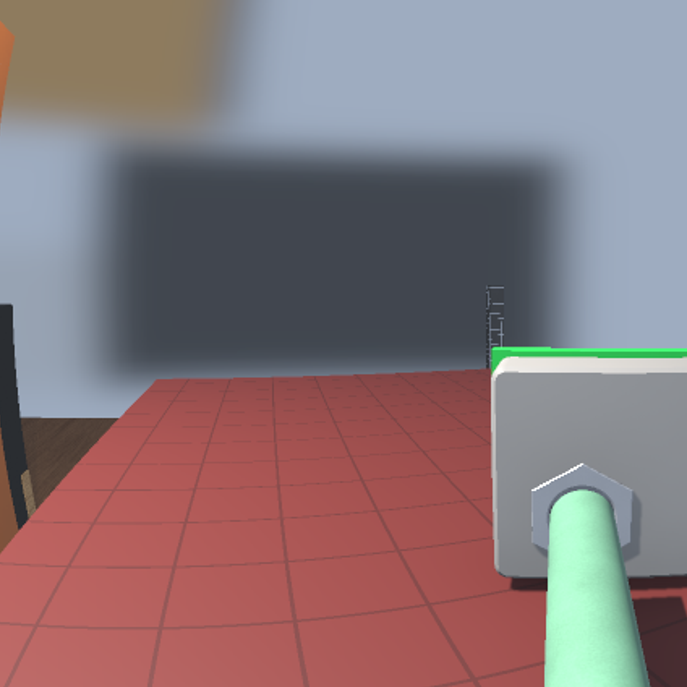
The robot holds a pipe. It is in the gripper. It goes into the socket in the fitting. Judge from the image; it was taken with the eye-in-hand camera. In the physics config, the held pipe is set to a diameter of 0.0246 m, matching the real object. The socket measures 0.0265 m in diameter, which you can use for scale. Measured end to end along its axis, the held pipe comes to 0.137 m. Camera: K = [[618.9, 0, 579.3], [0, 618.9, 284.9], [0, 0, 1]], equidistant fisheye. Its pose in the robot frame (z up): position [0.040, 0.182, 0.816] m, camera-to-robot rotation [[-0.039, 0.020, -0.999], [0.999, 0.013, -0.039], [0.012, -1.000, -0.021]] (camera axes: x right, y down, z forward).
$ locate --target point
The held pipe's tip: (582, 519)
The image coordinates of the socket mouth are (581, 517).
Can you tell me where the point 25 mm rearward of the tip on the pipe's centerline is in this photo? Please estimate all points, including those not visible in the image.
(584, 549)
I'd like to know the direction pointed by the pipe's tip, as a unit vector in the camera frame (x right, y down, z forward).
[-0.03, -0.05, 1.00]
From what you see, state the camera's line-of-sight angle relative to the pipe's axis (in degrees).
25
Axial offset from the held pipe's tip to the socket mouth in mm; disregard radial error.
11.6 mm
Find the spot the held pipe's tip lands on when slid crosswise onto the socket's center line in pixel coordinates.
(582, 529)
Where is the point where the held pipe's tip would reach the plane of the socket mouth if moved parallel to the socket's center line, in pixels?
(581, 508)
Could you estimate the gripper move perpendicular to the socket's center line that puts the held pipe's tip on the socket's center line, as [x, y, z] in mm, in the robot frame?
[0.0, 0.3, -4.1]
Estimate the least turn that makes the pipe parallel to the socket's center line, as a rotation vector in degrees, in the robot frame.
[0, -2, 0]
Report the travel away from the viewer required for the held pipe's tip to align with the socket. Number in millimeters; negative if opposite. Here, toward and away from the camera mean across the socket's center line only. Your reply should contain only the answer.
4.1
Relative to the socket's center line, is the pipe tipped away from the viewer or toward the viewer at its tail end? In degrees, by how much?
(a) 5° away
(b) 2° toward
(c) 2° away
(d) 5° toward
c
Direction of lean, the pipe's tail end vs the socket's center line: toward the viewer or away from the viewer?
away
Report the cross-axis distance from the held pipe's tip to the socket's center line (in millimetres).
4.1
